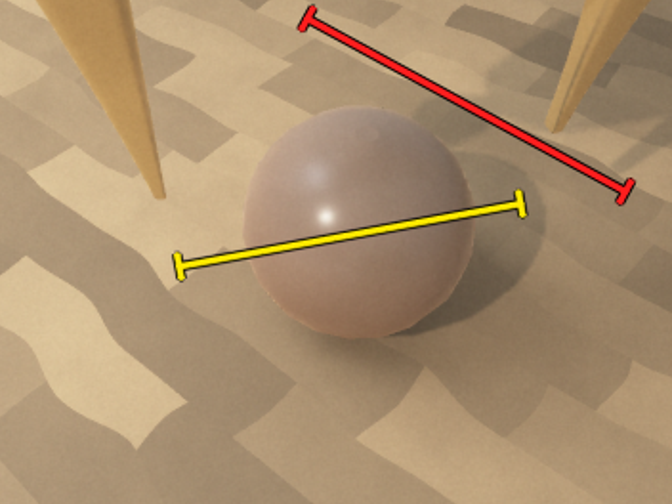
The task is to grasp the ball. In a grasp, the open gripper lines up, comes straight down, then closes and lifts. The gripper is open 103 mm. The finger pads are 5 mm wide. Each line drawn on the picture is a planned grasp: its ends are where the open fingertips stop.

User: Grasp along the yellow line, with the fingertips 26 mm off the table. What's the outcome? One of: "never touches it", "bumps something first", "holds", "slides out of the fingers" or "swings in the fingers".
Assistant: holds
